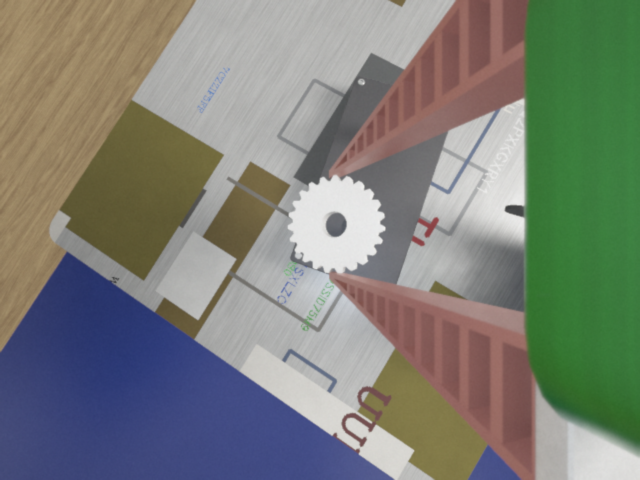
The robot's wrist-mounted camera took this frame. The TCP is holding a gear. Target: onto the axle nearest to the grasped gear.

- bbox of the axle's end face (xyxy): [341, 217, 361, 237]
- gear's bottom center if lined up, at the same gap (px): (351, 226)
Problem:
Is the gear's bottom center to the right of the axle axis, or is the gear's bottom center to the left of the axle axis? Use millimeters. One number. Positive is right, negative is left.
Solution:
-8
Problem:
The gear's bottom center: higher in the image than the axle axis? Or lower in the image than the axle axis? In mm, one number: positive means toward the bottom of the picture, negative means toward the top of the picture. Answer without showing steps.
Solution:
-1
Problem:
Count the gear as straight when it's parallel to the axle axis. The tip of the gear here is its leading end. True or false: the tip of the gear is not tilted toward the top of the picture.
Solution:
False
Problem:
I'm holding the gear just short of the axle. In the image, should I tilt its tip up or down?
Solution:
Down
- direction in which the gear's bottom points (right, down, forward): [0.26, 0.00, 0.97]
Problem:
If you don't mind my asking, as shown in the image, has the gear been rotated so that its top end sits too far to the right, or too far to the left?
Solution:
Its top end sits 10° too far to the left.
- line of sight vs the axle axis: 8°
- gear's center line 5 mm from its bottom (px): (335, 224)
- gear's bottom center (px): (337, 225)
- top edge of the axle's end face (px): (351, 217)
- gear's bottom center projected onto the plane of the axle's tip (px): (337, 226)
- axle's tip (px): (351, 227)
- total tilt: 11°
